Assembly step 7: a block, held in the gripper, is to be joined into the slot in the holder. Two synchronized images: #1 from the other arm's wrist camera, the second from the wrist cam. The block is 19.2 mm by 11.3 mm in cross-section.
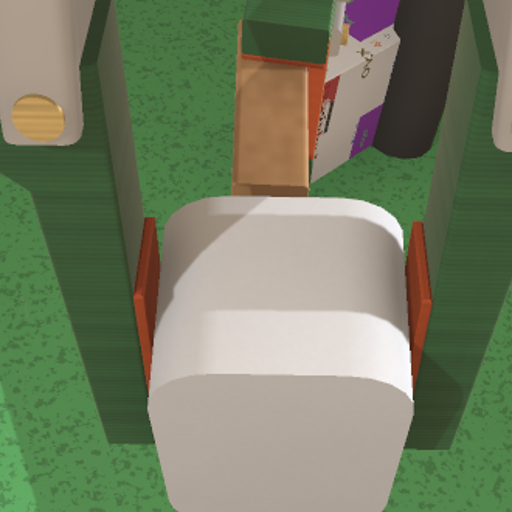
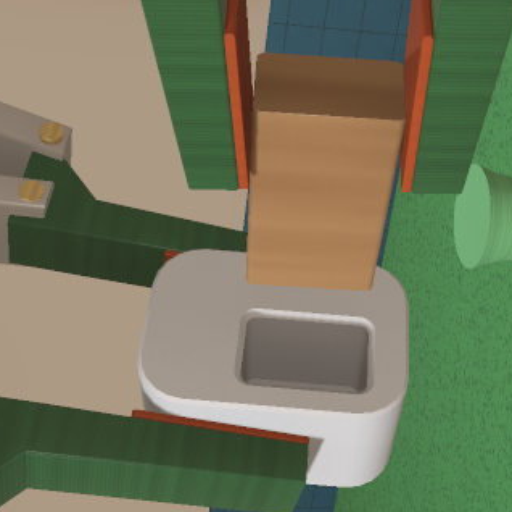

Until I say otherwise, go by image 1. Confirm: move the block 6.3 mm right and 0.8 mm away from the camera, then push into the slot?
No. Twist the block 2° clockwise, as seen from its back end. Then make that move, and guide it straight in.
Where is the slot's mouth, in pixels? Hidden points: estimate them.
(308, 320)
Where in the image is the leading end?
(267, 228)
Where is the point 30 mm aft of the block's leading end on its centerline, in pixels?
(269, 91)
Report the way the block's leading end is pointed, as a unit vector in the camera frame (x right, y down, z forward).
[-0.01, 0.87, -0.49]
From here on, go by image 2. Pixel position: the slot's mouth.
(306, 350)
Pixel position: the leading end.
(309, 258)
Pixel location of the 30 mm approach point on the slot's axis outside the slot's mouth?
(317, 235)
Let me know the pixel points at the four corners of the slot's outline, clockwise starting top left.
(247, 312), (369, 323), (367, 389), (239, 378)
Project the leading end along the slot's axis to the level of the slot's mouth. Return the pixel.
(304, 317)
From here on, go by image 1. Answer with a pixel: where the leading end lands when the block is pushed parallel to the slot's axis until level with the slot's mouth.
(265, 316)
